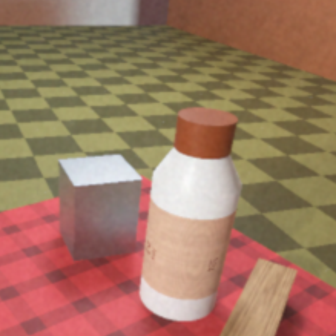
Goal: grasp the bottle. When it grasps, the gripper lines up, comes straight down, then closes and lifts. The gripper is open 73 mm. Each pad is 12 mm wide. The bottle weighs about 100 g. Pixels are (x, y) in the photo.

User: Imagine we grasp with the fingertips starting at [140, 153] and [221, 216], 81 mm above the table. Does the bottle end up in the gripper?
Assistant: No.
